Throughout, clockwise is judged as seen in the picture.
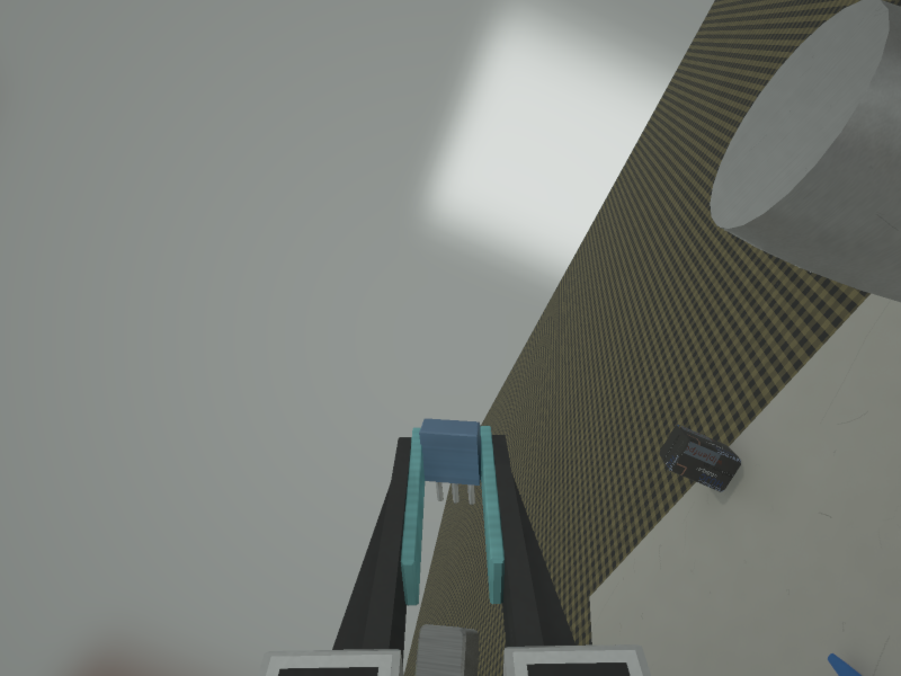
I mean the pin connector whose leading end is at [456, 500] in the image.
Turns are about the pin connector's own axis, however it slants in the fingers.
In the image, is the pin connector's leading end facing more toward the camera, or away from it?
Away

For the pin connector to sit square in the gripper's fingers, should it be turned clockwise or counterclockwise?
Counterclockwise
